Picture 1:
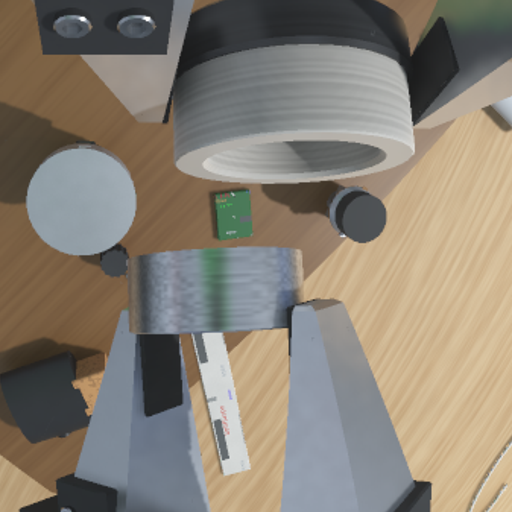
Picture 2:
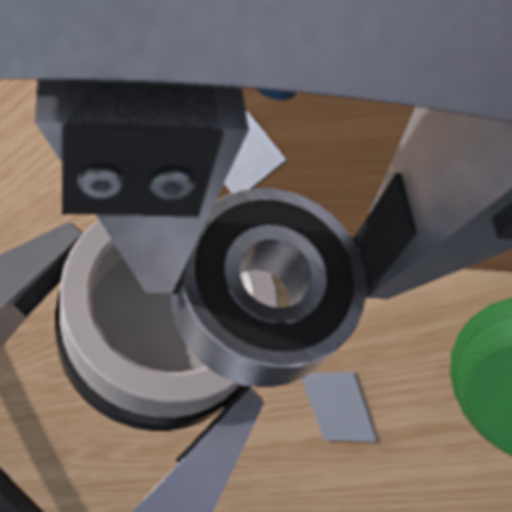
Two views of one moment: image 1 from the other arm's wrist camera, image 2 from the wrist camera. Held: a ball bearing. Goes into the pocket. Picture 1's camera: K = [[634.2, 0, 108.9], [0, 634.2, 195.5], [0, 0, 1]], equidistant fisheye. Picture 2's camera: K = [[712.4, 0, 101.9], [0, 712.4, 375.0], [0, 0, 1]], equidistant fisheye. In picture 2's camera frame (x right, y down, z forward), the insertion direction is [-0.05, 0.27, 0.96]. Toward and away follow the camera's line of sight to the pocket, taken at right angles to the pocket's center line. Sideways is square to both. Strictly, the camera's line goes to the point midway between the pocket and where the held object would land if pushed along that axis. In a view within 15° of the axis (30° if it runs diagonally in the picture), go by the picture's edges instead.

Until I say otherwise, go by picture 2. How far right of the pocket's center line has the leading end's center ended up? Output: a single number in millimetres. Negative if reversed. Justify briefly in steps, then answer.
Leading end at [259, 301], pocket at [171, 294]
Gap along the axis ≈ 18.9 mm
Pushed straight in, it lands at [237, 331]
Its miss has a component of 76.2 px right
Scale that way ≈ 4.43 px/mm
Offset = 76.2 / 4.43 = 17.2 mm
So: 17.2

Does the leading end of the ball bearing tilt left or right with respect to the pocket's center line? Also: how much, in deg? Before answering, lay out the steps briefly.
Leading end at [259, 301]
10 mm back along its center line: [270, 282]
If it were straight, that would be at [272, 282]
The difference has a component of 1.7 px left
At about 5.29 px/mm, that's 1.7 / 5.29 = 0.3 mm
Its rear end leans asin(0.3 / 10) = 2° that way, so its leading end points right
So: 2° right

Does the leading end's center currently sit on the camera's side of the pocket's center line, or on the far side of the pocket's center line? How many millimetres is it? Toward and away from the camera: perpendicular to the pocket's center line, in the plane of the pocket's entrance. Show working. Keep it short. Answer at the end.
Picture 2: leading end at [259, 301], pocket at [171, 294]
Picture 1: leading end at [214, 257], pocket at [294, 162]
Let g be the gap along the axis, d the offset away from picture 2's camera, and s the offset to the right in picture 2
s ≈ 17.2 mm
In picture 2 it looks 5.0 mm out along the axis: 0.4 g + 0.91 d - 0.12 s = 5.0
In picture 1 it looks 18.4 mm out along the axis: 0.98 g + 0.2 d = 18.4
Solving: g = 18.9 mm, d = -0.5 mm
So: 0.5 mm to the camera's side

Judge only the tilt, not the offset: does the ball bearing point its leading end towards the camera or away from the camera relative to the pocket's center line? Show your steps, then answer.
If it were straight, the ball bearing would be seen about 27° from end-on
It's seen about 25° from end-on
Its rear end leans 27 - 25 = 2° towards the camera, so its leading end points away from the camera
So: away
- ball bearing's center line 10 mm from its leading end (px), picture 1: [216, 306]
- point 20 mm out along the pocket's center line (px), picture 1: [298, 259]
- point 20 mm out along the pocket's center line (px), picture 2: [185, 256]
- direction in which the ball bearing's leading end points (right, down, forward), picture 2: [-0.01, 0.26, 0.97]
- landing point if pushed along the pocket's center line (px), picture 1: [212, 166]

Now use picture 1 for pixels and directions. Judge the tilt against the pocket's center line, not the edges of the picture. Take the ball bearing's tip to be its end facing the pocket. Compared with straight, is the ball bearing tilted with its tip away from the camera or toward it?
It's tilted with its tip away from the camera.

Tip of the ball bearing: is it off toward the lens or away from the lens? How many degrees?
Away from the lens, 2°
